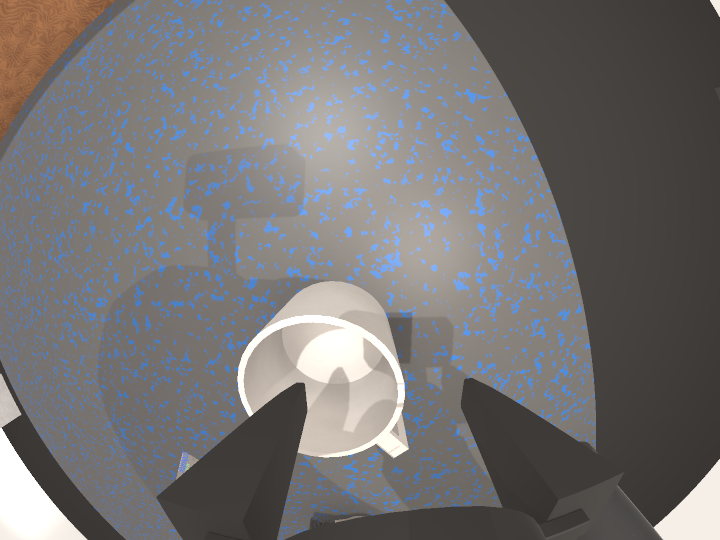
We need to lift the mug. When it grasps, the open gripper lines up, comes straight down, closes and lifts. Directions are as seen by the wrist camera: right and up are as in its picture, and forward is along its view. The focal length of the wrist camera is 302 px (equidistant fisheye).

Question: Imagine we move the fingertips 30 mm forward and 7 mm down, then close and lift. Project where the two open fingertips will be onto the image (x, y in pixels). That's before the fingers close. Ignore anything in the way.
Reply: [315, 387] and [446, 384]

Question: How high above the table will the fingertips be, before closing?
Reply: 65 mm

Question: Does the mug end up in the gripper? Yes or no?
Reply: Yes
